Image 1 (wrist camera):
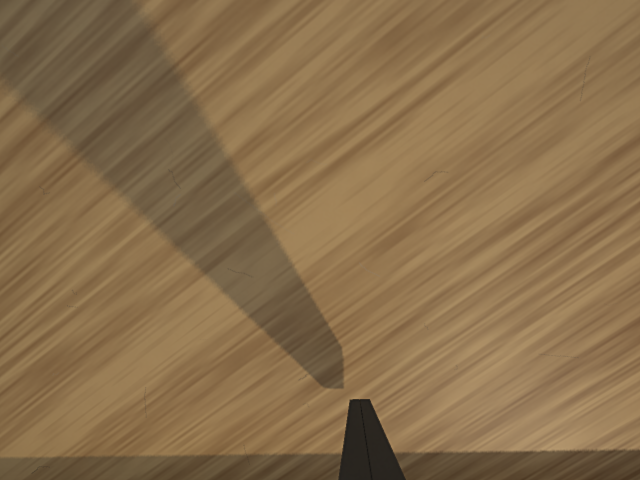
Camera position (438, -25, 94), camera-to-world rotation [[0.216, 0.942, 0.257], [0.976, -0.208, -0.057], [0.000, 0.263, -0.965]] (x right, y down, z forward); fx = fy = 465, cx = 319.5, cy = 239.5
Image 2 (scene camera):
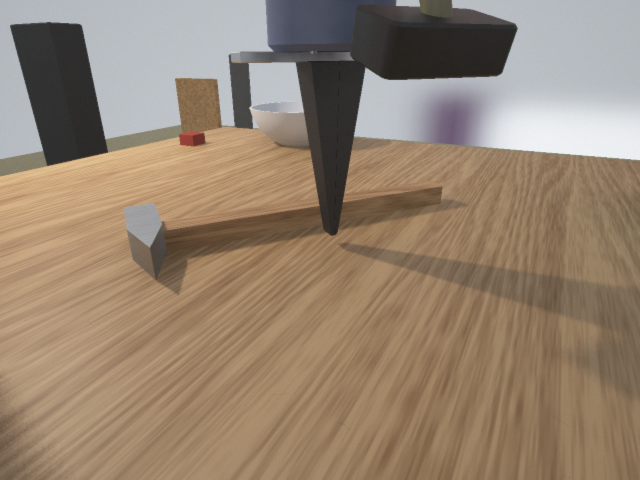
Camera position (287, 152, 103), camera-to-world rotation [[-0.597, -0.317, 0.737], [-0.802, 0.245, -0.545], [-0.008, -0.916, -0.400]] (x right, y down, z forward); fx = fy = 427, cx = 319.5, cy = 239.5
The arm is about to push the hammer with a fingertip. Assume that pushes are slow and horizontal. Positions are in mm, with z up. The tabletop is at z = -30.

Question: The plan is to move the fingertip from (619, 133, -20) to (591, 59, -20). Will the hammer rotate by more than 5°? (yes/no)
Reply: no
